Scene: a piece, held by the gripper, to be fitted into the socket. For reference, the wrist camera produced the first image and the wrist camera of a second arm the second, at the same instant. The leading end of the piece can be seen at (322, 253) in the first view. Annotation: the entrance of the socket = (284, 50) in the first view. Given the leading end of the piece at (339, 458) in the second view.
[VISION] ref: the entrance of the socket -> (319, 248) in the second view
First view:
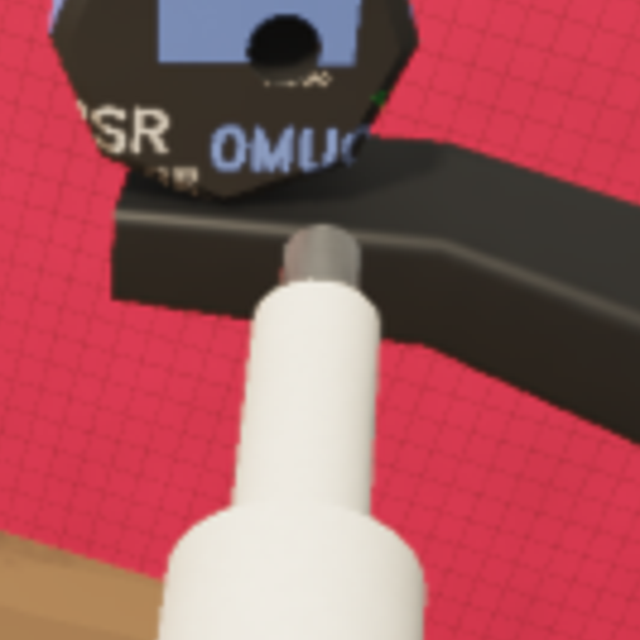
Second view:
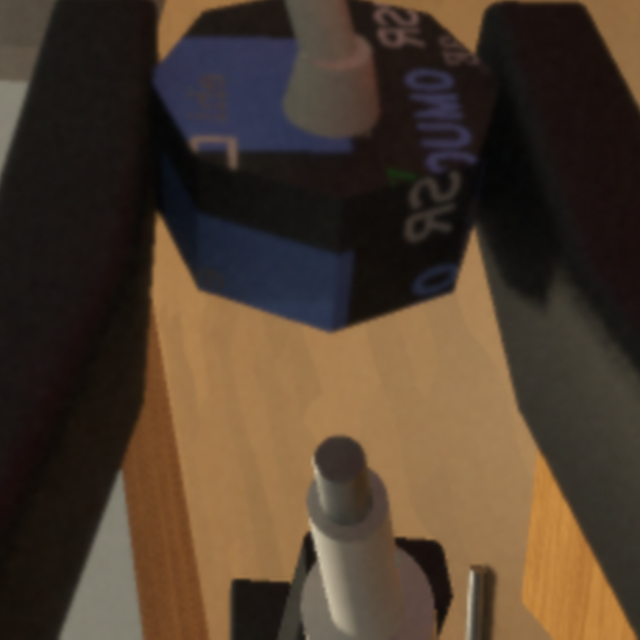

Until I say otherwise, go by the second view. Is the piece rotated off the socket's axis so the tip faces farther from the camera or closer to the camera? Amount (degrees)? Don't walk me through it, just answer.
closer, 7 degrees

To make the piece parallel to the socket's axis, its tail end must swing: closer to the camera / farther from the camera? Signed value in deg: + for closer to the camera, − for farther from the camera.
7

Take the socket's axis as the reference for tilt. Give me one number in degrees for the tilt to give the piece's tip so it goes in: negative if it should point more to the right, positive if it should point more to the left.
-9°

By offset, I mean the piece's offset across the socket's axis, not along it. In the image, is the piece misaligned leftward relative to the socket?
No

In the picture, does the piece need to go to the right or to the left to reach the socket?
It needs to go to the left.

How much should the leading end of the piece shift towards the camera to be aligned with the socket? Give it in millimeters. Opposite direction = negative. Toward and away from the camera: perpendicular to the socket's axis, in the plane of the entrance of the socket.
-2

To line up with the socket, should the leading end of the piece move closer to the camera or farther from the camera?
farther
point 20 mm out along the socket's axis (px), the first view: (292, 160)
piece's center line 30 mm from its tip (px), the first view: (297, 557)
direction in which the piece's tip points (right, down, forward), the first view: [0.14, -0.78, 0.61]
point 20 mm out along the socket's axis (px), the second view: (308, 391)
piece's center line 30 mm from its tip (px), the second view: (365, 595)
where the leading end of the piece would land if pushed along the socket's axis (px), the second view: (360, 266)
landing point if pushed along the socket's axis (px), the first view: (306, 90)

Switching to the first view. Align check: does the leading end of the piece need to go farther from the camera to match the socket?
no
